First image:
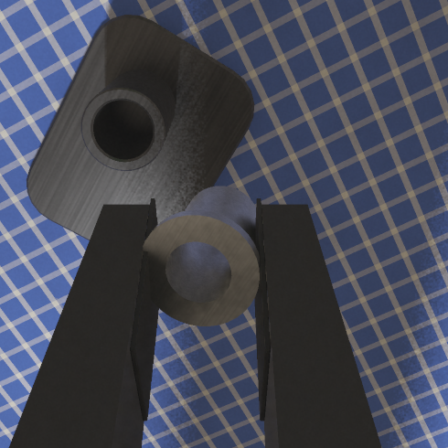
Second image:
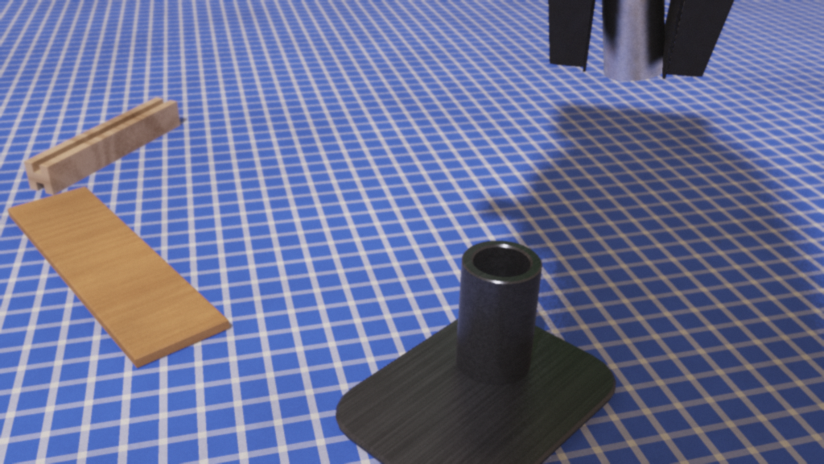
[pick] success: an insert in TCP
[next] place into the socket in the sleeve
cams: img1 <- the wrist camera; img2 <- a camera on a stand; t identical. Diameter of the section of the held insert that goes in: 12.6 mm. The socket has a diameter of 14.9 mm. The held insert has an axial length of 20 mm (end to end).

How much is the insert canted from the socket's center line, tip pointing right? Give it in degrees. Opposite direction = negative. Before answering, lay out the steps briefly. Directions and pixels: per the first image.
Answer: Tip at [222, 221]
10 mm back along its center line: [211, 245]
If it were straight, that would be at [222, 245]
The difference has a component of 10.8 px left
At about 6.56 px/mm, that's 10.8 / 6.56 = 1.6 mm
Its rear end leans asin(1.6 / 10) = 9° that way, so its tip points right
So: 9
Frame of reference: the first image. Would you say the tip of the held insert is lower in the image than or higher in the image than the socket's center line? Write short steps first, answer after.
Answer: Tip at [222, 221], socket at [122, 130]
Gap along the axis ≈ 53.9 mm
Pushed straight in, it lands at [223, 143]
Its miss has a component of 12.1 px down in the image
Scale that way ≈ 3.98 px/mm
Offset = 12.1 / 3.98 = 3.0 mm
So: Lower
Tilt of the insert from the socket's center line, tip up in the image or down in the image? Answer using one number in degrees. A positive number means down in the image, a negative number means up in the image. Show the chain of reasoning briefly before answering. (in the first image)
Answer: Tip at [222, 221]
10 mm back along its center line: [211, 245]
If it were straight, that would be at [222, 245]
The difference has a component of 0.0 px up in the image
At about 6.01 px/mm, that's 0.0 / 6.01 = 0.0 mm
Its rear end leans asin(0.0 / 10) = 0° that way
So: 0
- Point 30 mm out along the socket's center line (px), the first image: [99, 164]
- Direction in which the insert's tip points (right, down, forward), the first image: [0.17, -0.38, 0.91]
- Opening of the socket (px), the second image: [501, 260]
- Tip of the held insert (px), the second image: [633, 71]
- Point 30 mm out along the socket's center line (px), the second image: [511, 154]
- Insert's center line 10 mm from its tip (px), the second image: [633, 25]
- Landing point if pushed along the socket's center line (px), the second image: [599, 279]
